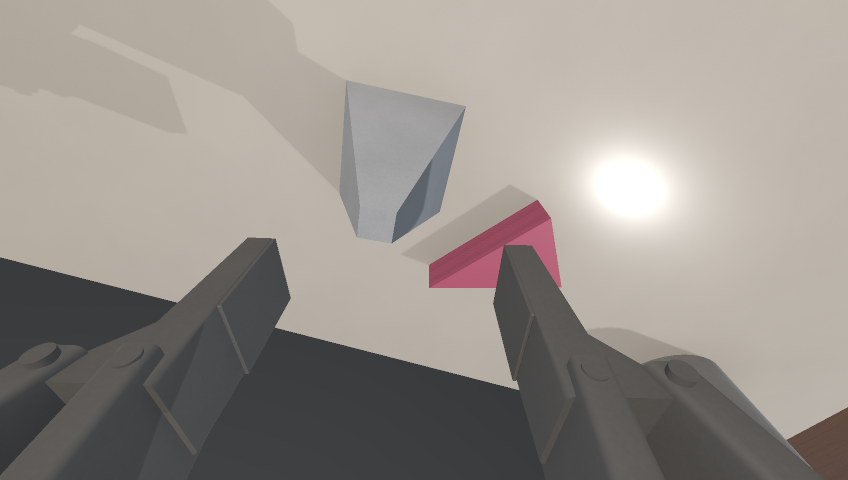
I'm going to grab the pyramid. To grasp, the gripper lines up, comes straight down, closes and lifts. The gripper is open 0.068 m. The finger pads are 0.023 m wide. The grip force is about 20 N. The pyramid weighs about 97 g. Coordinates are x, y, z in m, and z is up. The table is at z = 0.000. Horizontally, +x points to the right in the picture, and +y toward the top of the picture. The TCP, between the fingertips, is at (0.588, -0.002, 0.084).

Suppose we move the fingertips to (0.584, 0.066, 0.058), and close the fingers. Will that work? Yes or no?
No
